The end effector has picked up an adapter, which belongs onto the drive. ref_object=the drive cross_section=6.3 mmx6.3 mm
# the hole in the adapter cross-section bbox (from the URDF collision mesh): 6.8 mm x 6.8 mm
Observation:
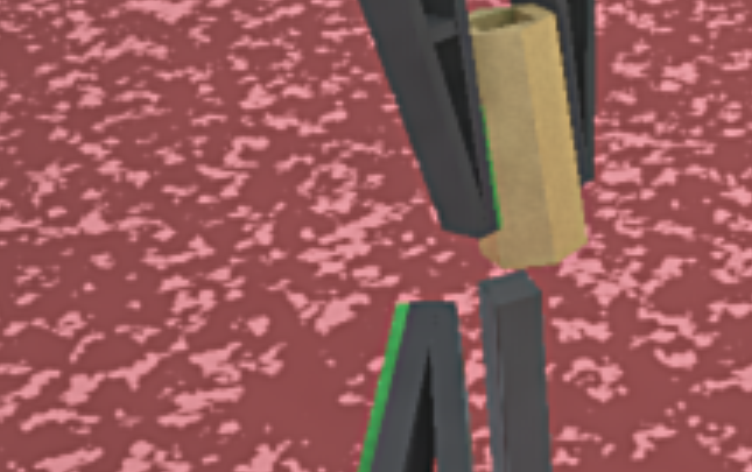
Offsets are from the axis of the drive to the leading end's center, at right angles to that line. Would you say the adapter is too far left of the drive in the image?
No

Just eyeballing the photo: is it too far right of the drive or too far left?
It's too far right.

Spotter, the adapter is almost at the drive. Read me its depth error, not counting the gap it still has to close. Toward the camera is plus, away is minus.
+4.4 mm

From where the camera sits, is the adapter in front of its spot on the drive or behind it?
in front

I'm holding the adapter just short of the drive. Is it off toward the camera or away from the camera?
It's off toward the camera.

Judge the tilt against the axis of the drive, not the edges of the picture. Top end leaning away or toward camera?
away

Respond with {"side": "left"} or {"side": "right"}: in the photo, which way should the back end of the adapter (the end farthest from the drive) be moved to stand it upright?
{"side": "right"}
